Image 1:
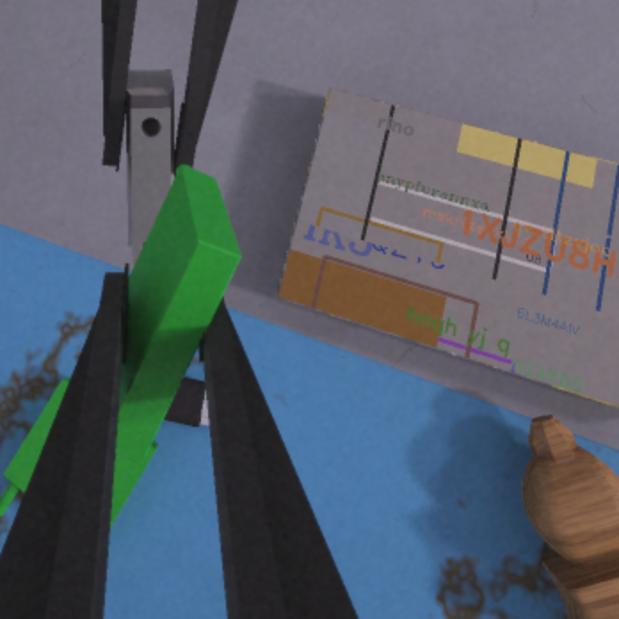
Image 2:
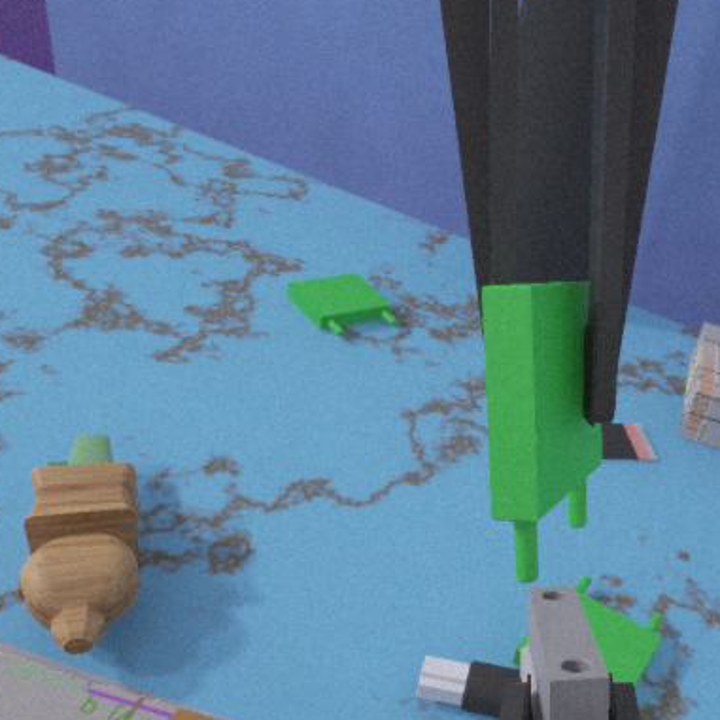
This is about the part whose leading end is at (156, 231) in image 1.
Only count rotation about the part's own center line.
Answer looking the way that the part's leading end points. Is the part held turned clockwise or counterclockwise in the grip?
clockwise
